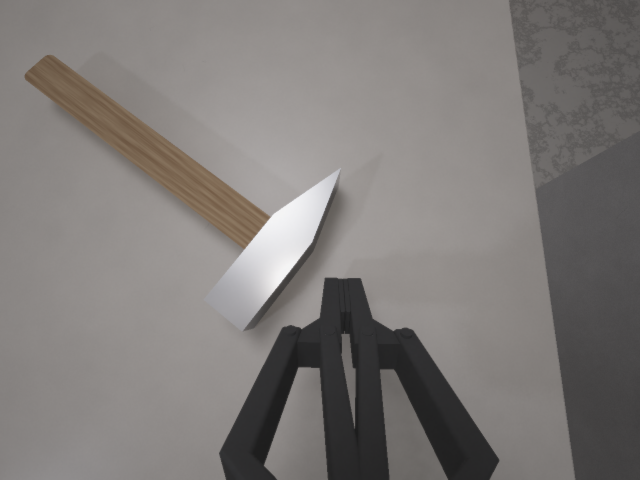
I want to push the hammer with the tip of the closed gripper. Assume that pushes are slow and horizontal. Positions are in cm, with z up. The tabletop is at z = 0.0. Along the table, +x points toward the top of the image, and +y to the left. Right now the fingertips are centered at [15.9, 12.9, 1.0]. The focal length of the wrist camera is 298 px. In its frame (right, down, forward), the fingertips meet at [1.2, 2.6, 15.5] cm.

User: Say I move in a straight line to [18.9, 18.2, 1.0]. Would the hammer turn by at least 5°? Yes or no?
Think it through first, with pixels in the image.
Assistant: The push goes from [342, 289] to [245, 233].
In the image, it goes mostly left.
The center of mass is at [261, 243].
The push's line passes through the center of mass.
Pushing left, through the center of mass, slides it with almost no turn.
Answer: No

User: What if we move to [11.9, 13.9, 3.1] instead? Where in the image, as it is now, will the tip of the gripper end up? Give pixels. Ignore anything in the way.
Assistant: [325, 383]
